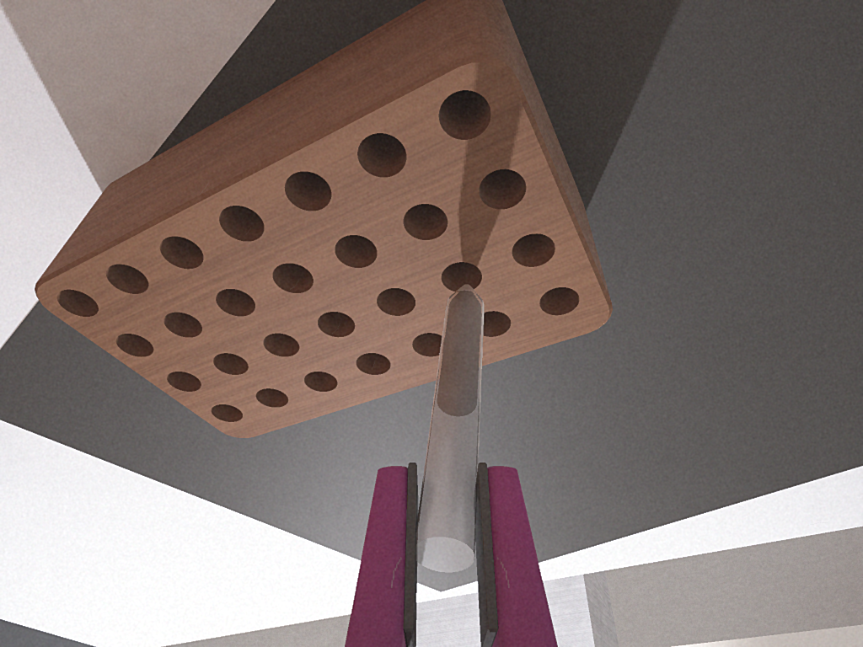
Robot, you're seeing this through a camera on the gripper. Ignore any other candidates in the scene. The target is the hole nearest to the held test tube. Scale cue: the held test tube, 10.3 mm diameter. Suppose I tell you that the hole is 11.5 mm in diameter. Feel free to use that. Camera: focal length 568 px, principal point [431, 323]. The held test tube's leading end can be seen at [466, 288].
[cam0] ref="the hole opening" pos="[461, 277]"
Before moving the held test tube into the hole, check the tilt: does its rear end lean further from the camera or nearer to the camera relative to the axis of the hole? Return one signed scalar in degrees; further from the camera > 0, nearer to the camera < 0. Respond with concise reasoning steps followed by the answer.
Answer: If it were straight, the held test tube would be seen about 43° from end-on
It's seen about 33° from end-on
Its rear end leans 43 - 33 = 10° nearer to the camera, so its tip points further from the camera
So: -10
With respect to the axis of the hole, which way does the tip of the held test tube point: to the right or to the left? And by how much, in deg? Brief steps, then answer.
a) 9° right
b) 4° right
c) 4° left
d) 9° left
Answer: Tip at [466, 288]
50 mm back along its center line: [455, 414]
If it were straight, that would be at [472, 441]
The difference has a component of 15.2 px to the left
At about 4.61 px/mm, that's 15.2 / 4.61 = 3.3 mm
Its rear end leans asin(3.3 / 50) = 4° that way, so its tip points to the right
So: b
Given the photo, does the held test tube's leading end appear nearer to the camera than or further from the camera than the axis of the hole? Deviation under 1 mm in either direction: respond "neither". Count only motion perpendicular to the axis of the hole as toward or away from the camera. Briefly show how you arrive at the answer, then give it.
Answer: Tip at [466, 288], hole at [461, 277]
Gap along the axis ≈ 1.3 mm
Pushed straight in, it lands at [466, 284]
Its miss has a component of 7.4 px further from the camera
Scale that way ≈ 2.62 px/mm
Offset = 7.4 / 2.62 = 2.8 mm
So: Further
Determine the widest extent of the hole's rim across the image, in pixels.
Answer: 41
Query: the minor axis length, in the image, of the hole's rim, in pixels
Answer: 30
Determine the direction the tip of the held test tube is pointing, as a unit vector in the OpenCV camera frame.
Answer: [0.10, -0.59, 0.80]
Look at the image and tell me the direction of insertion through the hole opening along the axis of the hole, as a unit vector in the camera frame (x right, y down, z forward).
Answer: [0.02, -0.73, 0.69]
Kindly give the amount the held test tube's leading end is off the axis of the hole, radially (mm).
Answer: 3.1
